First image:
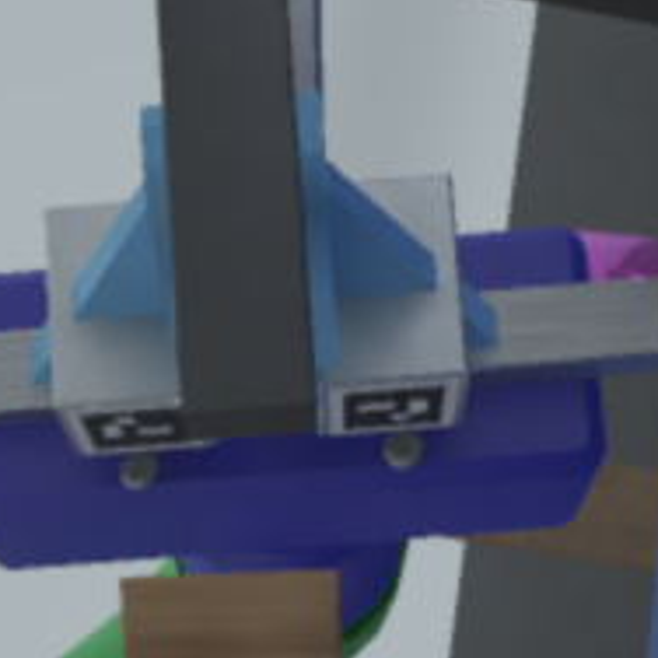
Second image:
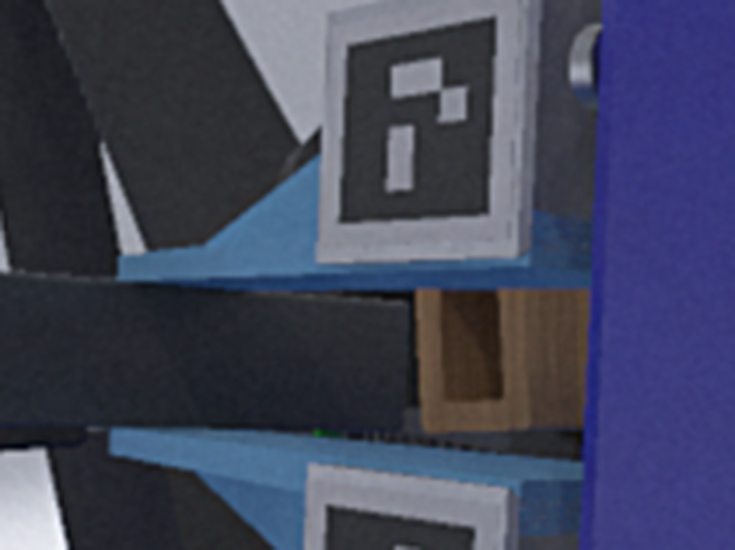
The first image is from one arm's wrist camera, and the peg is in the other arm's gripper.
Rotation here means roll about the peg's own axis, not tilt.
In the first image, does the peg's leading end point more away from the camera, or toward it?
toward

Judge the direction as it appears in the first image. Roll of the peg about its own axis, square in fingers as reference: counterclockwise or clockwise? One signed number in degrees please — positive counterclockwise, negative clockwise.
0
